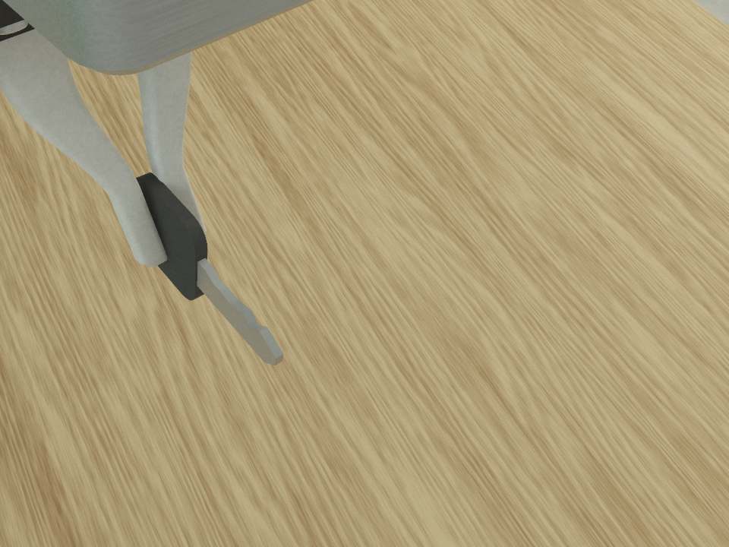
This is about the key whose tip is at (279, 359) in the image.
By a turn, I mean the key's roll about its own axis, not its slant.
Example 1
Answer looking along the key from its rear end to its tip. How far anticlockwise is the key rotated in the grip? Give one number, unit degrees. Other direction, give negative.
6
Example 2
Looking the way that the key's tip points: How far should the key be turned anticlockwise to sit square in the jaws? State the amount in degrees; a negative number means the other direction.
-6
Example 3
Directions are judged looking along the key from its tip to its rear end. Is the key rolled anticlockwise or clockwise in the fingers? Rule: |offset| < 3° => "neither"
clockwise
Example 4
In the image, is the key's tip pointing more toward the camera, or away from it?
toward
